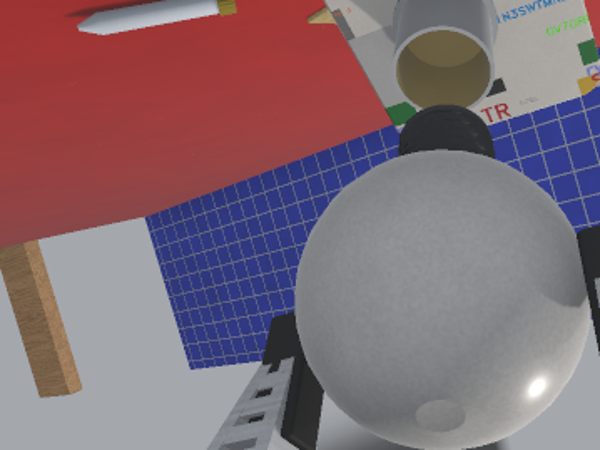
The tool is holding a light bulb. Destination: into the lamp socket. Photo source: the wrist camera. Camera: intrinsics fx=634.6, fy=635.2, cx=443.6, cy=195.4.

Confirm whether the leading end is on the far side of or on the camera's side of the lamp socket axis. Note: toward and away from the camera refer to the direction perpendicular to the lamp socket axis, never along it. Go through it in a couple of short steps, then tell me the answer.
Leading end at x=446, y=145, lamp socket at x=443, y=73
Gap along the axis ≈ 24.3 mm
Pushed straight in, it lands at x=447, y=94
Its miss has a component of 21.1 px away from the camera
Scale that way ≈ 2.92 px/mm
Offset = 21.1 / 2.92 = 7.2 mm
So: Far side
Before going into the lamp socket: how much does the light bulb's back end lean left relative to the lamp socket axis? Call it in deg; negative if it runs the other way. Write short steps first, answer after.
Leading end at x=446, y=145
50 mm back along its center line: x=443, y=265
If it were straight, that would be at x=441, y=292
The difference has a component of 0.8 px right
At about 4.83 px/mm, that's 0.8 / 4.83 = 0.2 mm
Its back end leans asin(0.2 / 50) = 0° that way
So: 0
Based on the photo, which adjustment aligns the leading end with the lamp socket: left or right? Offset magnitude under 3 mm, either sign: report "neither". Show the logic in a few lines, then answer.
Leading end at x=446, y=145, lamp socket at x=443, y=73
Gap along the axis ≈ 24.3 mm
Pushed straight in, it lands at x=447, y=94
Its miss has a component of 5.1 px right
Scale that way ≈ 3.42 px/mm
Offset = 5.1 / 3.42 = 1.5 mm
So: neither
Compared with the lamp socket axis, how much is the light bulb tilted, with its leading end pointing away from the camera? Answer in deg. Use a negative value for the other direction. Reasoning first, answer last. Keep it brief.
If it were straight, the light bulb would be seen about 38° from end-on
It's seen about 29° from end-on
Its back end leans 38 - 29 = 9° towards the camera, so its leading end points away from the camera
So: 9
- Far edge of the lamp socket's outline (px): x=442, y=112
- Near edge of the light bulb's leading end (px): x=447, y=105
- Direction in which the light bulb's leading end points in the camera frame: [0.01, -0.55, 0.83]
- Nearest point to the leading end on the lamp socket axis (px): x=441, y=123
